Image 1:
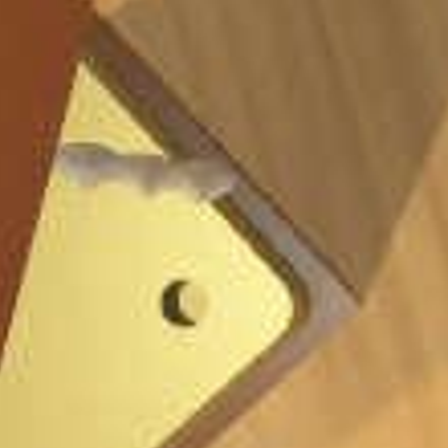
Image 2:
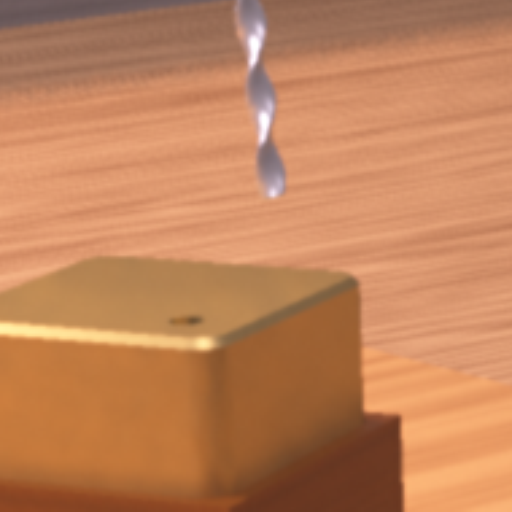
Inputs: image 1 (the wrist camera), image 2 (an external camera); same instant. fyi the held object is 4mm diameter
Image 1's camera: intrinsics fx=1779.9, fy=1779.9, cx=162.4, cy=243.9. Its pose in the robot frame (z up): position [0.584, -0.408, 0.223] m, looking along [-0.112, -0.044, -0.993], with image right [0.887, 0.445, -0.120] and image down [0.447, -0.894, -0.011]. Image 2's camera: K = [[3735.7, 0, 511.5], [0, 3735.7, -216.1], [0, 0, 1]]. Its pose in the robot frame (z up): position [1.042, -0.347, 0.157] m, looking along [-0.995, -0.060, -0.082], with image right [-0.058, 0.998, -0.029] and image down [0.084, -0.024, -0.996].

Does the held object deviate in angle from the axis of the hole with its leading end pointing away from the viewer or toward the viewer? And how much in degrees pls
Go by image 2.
19° toward
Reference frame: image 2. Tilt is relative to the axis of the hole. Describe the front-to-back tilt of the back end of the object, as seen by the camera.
Leaning away from the camera
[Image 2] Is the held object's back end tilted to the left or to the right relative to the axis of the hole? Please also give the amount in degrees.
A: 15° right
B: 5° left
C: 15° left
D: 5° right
B
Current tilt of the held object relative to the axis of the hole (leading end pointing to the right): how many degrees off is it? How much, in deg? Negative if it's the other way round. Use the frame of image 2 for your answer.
5
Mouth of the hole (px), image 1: (184, 303)
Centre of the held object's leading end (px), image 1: (216, 186)
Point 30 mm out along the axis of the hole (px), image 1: (144, 311)
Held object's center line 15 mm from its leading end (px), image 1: (139, 175)
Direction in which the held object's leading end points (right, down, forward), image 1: [0.45, 0.03, 0.89]
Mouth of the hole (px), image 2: (187, 320)
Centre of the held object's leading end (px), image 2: (273, 197)
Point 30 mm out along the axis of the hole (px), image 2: (179, 91)
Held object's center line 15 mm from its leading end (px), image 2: (258, 83)
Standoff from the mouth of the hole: 15.9 mm
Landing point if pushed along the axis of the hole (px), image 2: (277, 318)
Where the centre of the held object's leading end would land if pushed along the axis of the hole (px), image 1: (231, 193)
